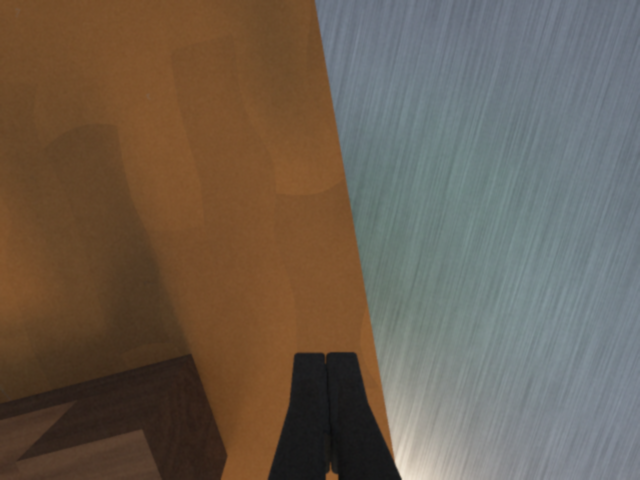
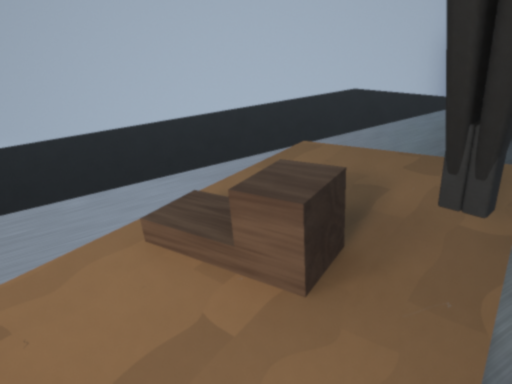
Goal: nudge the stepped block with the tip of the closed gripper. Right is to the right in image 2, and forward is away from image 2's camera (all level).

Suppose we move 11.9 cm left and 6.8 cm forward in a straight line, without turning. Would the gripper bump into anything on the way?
Yes
